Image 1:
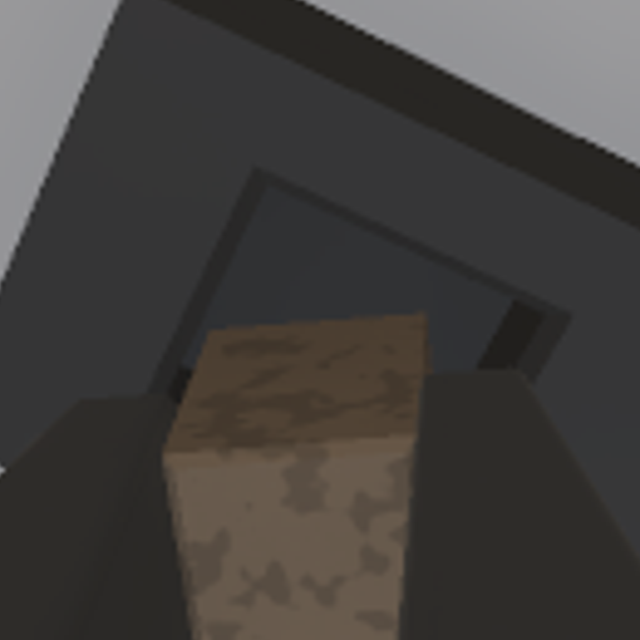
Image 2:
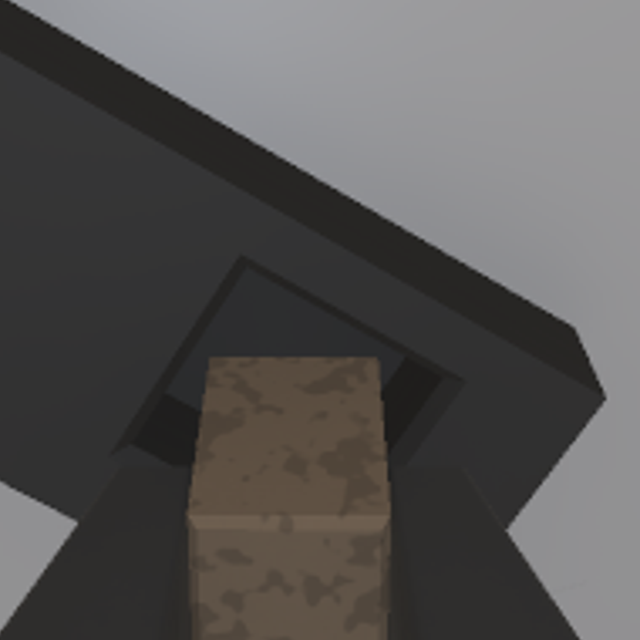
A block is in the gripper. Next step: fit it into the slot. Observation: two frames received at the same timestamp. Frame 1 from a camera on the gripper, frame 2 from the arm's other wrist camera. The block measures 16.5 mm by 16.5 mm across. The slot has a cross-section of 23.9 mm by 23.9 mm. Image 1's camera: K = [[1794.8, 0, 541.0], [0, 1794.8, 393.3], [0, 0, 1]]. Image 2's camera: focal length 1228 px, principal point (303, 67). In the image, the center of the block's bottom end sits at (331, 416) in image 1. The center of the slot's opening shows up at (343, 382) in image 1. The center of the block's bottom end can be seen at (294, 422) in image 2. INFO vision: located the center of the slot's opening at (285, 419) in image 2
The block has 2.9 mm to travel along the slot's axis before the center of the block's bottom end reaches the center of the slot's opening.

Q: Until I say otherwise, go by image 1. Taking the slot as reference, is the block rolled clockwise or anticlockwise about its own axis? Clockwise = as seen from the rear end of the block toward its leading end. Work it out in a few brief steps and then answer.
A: Across its leading end, its midline runs from (236, 423) to (426, 408)
Matched to the slot, that would run from (243, 376) to (417, 455)
So it's rolled about 32° anticlockwise
Answer: Anticlockwise
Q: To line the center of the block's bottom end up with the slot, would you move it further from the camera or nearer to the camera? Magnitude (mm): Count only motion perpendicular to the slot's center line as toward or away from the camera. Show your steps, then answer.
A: Image 1: leading end at (331, 416), slot at (343, 382)
Image 2: leading end at (294, 422), slot at (285, 419)
Let g be the gap along the axis, d the offset away from image 1's camera, and s the offset to the right in image 1
s ≈ -0.5 mm
In image 1 it looks 2.8 mm out along the axis: 0.46 g + 0.89 d = 2.8
In image 2 it looks 0.3 mm out along the axis: 0.52 g - 0.83 d - 0.2 s = 0.3
Solving: g = 3.0 mm, d = 1.6 mm
Answer: 1.6 mm nearer
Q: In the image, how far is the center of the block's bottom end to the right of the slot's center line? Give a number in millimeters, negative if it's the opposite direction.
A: -0.5
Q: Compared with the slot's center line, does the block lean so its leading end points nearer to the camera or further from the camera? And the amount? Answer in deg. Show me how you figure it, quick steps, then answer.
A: Leading end at (331, 416)
20 mm back along its center line: (309, 533)
If it were straight, that would be at (309, 554)
The difference has a component of 19.9 px nearer to the camera
At about 12.39 px/mm, that's 19.9 / 12.39 = 1.6 mm
Its rear end leans asin(1.6 / 20) = 5° that way, so its leading end points further from the camera
Answer: 5° further
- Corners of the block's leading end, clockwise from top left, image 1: (223, 334), (417, 319), (435, 494), (249, 509)
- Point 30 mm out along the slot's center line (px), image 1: (311, 594)
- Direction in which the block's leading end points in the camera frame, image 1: [-0.03, -0.39, 0.92]
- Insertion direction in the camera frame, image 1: [-0.03, -0.46, 0.89]
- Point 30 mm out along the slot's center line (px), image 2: (280, 622)
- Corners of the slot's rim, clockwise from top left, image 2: (246, 274), (445, 385), (322, 555), (128, 452)
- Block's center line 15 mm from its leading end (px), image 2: (291, 525)
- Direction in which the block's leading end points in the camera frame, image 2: [0.01, -0.34, 0.94]
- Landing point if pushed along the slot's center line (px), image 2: (294, 407)
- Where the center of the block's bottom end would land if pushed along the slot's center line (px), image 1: (334, 399)
